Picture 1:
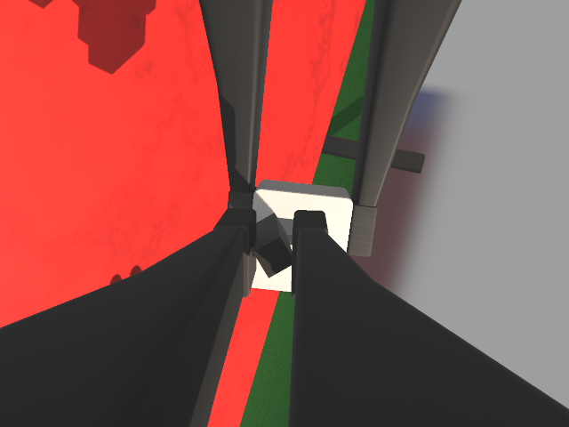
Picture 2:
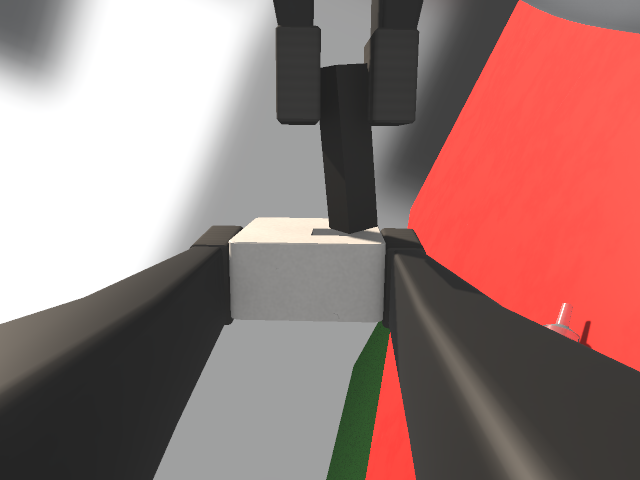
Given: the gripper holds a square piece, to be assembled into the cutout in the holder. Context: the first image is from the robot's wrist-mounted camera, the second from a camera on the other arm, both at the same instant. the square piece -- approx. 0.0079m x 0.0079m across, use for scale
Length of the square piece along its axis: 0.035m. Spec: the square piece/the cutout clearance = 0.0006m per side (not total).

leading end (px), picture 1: (270,228)
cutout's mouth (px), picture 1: (284,231)
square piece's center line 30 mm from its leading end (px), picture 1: (273,252)
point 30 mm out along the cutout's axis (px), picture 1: (280,264)
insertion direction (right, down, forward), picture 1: [0.03, -0.27, 0.96]
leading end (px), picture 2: (353,227)
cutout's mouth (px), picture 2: (331,232)
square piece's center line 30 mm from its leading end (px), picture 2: (342,90)
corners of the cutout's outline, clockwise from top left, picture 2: (313,228), (350,229), (351,235), (310,235)
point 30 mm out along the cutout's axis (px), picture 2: (333,97)
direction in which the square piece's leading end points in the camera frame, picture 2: [0.09, 0.95, 0.28]
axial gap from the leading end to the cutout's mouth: 1 mm
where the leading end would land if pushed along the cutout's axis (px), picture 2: (353,233)
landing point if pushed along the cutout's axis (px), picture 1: (270,227)
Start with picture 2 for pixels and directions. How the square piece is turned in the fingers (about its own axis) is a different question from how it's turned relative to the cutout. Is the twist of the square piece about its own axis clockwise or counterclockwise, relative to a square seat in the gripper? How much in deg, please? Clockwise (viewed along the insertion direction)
counterclockwise, 30°
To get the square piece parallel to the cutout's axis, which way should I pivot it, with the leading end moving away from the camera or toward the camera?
toward
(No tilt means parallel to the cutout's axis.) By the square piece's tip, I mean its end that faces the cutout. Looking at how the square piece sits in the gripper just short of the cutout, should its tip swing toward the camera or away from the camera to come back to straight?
Its tip should swing 5° toward the camera.
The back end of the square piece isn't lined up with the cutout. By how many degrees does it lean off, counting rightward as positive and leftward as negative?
-6°
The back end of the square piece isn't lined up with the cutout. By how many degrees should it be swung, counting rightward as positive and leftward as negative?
+6°
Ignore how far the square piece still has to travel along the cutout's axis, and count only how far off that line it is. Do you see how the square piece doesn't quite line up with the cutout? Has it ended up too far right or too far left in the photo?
It's ended up too far right.
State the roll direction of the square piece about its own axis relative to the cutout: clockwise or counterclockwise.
counterclockwise
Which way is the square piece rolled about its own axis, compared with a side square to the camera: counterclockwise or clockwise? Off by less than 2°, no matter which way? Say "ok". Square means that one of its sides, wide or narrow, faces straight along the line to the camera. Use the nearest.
counterclockwise
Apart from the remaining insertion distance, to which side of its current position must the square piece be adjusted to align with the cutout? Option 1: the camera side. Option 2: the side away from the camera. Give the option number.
2
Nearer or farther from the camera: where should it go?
farther
